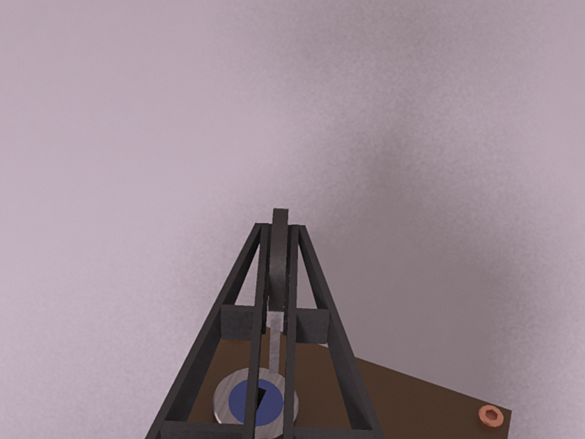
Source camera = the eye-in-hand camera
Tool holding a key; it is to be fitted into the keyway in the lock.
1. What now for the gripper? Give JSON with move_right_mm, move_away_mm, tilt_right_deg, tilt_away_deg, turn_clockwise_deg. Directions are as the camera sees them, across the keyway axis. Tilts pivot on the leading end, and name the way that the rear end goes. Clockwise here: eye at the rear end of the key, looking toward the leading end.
{"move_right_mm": -3.6, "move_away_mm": 1.2, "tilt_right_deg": 3, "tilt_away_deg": -1, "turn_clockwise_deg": 18}
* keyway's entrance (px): [255, 401]
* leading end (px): [274, 366]
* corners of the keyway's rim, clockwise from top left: [257, 387], [266, 390], [254, 416], [245, 413]
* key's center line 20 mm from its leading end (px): [276, 312]
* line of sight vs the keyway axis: 33 deg
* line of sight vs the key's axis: 37 deg
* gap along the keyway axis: 17.4 mm
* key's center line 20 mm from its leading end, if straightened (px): [280, 313]
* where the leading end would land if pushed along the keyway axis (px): [269, 407]
